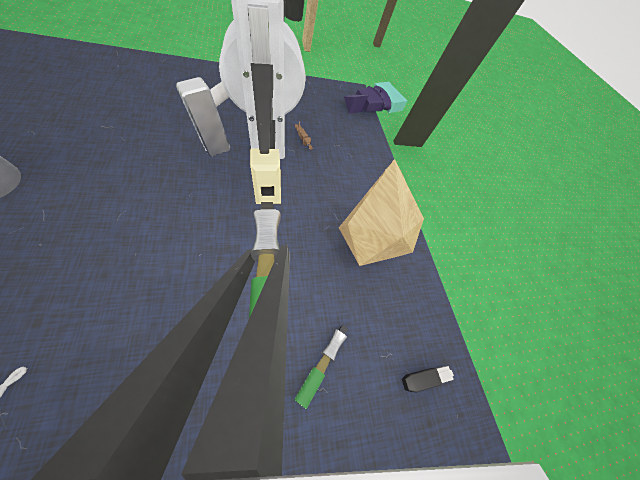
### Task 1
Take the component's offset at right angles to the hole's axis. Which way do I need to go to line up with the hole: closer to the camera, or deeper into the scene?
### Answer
Deeper into the scene.

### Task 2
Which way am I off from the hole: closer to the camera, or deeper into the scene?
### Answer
Closer to the camera.

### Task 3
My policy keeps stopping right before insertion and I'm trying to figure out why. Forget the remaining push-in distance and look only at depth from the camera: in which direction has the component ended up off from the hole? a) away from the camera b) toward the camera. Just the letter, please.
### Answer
b

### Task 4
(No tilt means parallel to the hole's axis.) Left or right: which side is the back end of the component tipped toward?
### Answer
Left

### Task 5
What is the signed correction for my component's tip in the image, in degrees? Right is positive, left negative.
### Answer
-2°

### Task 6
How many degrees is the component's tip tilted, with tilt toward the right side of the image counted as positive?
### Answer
2°
